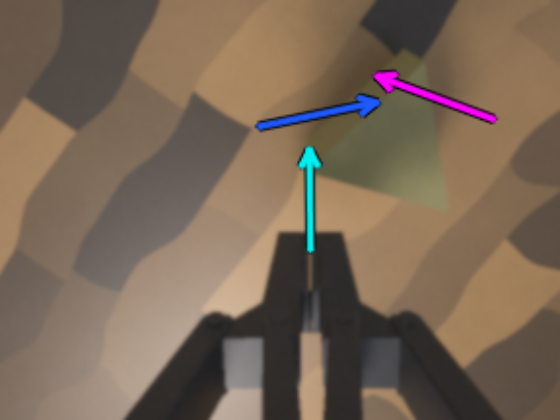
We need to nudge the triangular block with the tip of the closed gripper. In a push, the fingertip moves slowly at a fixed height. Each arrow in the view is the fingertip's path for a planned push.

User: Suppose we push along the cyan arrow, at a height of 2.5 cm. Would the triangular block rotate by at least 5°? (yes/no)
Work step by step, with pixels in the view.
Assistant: The push goes from (310, 249) to (309, 149).
In the view, it goes mostly up.
The center of mass is at (384, 135). Projected to the push's height, it's at (389, 143).
The push's line passes left of the center of mass.
Pushing up, left of the center of mass, turns it clockwise.
Answer: yes
